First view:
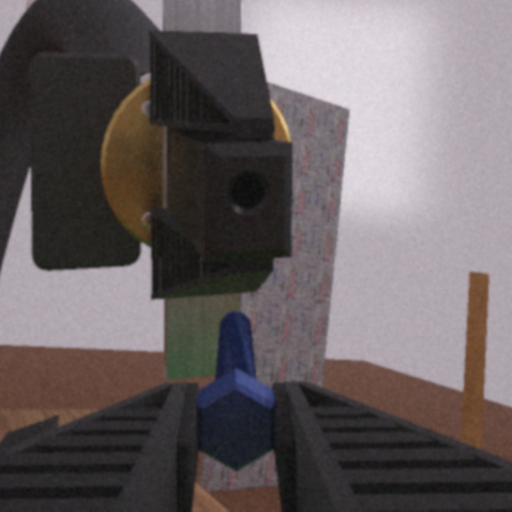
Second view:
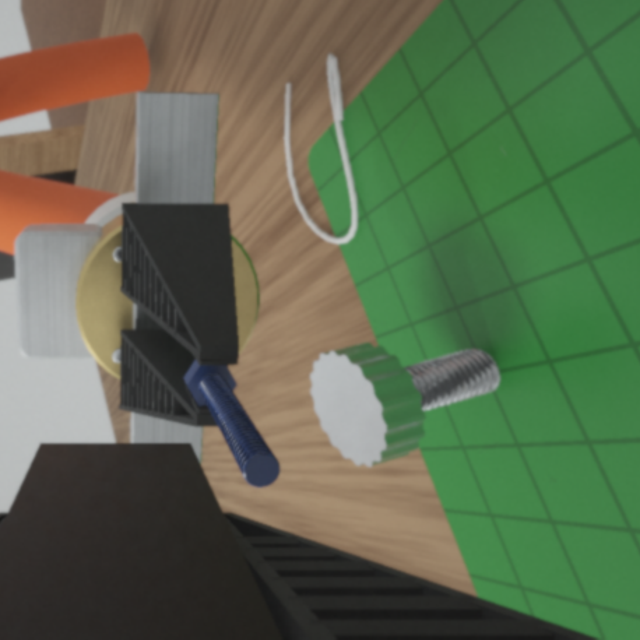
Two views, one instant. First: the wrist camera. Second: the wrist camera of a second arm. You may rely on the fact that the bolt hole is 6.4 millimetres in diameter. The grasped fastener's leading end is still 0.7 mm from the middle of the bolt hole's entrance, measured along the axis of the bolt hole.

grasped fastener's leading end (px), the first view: (235, 326)
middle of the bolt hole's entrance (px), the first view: (248, 193)
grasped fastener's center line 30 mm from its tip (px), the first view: (235, 400)
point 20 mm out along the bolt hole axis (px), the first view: (281, 212)
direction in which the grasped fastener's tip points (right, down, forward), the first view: [-0.01, 0.01, 1.00]
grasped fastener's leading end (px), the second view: (262, 471)
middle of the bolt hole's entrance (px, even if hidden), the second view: (102, 490)
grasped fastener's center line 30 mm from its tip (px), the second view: (215, 390)
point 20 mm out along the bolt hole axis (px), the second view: (104, 449)
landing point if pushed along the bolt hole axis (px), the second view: (263, 473)
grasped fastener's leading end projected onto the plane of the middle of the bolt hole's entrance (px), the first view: (234, 324)
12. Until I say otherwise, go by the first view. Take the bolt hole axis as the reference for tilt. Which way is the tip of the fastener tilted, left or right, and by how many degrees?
Right, 13 degrees
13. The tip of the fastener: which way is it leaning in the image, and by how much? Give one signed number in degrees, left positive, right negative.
-13°
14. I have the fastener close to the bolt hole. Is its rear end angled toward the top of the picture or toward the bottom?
Top
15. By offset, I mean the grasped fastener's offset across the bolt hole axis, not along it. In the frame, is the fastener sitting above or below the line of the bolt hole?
Below
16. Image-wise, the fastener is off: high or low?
Low
